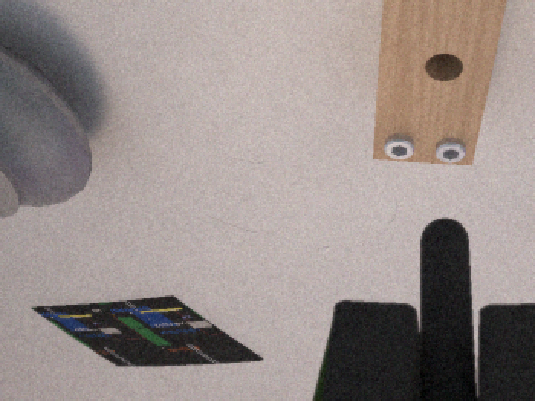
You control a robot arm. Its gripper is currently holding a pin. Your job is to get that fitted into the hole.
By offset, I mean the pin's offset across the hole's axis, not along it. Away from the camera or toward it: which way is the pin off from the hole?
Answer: toward
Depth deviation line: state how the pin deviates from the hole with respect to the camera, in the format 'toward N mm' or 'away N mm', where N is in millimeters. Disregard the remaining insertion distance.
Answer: toward 3.4 mm
